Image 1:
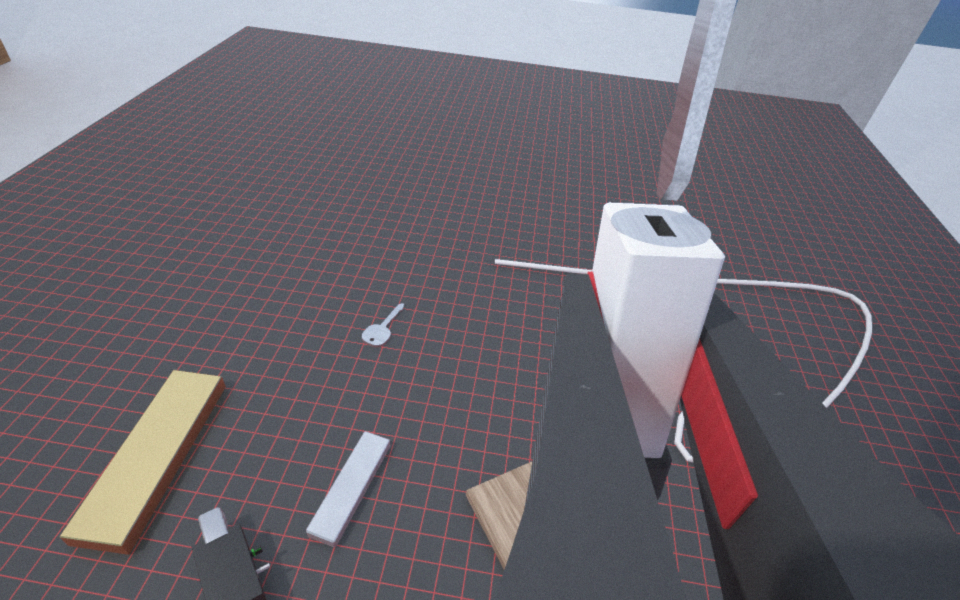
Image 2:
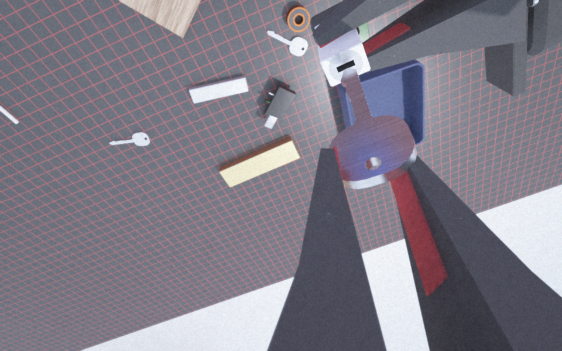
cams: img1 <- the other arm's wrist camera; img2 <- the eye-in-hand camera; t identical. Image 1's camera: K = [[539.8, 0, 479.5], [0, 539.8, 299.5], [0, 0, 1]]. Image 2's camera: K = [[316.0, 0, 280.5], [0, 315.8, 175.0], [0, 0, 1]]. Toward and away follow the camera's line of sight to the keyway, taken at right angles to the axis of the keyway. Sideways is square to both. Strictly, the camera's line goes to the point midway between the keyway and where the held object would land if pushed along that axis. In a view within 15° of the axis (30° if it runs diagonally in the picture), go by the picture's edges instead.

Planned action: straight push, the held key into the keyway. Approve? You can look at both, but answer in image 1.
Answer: Yes. It's lined up and straight, so guide it straight in.

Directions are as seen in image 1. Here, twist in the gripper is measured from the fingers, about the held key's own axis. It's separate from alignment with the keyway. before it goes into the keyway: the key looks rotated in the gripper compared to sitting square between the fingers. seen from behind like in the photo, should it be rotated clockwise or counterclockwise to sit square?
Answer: clockwise
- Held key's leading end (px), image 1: (666, 197)
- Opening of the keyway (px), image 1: (659, 225)
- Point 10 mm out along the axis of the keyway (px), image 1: (678, 145)
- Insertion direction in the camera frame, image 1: [-0.05, 0.85, 0.52]
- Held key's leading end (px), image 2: (347, 71)
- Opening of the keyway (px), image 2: (345, 66)
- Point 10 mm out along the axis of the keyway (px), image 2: (349, 80)
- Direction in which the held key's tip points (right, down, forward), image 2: [0.01, -0.71, 0.70]
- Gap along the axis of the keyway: 3.8 mm
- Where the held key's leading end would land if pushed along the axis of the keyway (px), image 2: (345, 66)
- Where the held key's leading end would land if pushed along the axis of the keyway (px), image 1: (659, 225)

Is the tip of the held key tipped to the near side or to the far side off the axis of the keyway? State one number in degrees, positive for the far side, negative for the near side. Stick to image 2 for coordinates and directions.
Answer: 0.0
